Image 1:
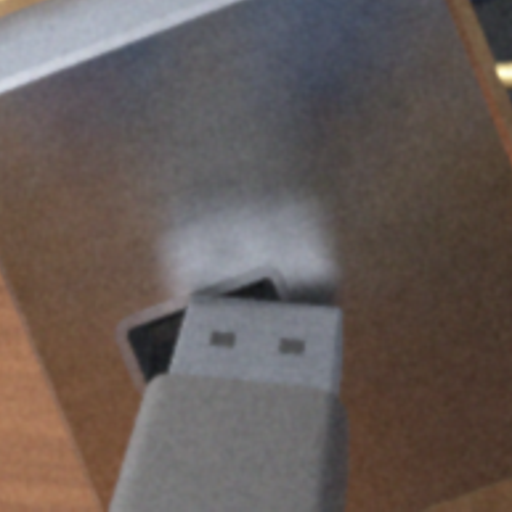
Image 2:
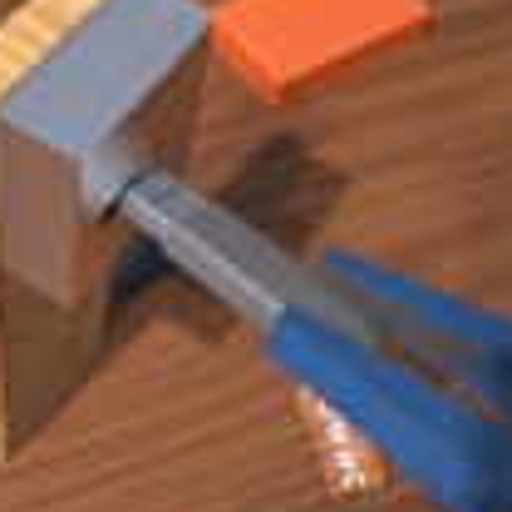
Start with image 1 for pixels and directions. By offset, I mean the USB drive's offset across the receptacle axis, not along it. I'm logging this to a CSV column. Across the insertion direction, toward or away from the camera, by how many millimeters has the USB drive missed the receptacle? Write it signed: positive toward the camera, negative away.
1

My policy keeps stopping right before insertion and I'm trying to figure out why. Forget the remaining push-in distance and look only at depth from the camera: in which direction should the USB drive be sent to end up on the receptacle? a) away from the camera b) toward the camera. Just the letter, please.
a

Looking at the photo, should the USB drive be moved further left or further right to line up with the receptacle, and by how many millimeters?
Further left, 5 mm

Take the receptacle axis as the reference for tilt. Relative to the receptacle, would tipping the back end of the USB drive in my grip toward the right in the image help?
Yes

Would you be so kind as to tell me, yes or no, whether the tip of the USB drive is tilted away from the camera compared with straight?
No

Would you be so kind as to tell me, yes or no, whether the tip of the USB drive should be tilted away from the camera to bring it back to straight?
Yes

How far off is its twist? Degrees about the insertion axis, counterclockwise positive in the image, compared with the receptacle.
-21

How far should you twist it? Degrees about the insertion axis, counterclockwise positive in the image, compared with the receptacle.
+21
